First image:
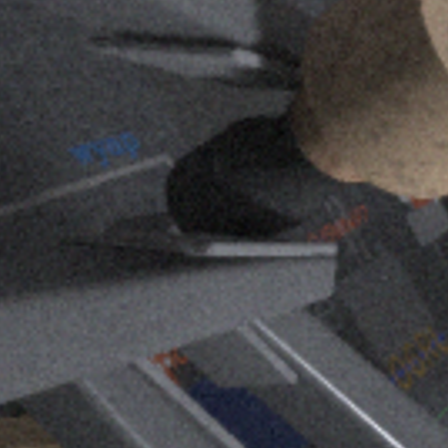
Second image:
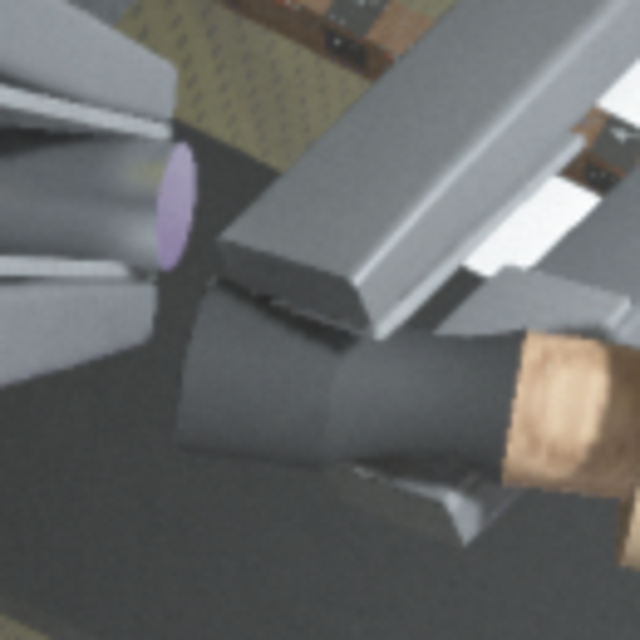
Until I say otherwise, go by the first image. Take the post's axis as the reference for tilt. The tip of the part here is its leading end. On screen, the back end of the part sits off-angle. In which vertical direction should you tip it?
Down

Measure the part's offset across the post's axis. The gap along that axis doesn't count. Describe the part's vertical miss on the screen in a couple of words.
Too far up

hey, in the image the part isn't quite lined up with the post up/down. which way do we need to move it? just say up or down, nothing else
down

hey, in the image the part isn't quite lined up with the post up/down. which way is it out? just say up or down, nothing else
up

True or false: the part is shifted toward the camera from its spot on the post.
False

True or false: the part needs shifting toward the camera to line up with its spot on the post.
True
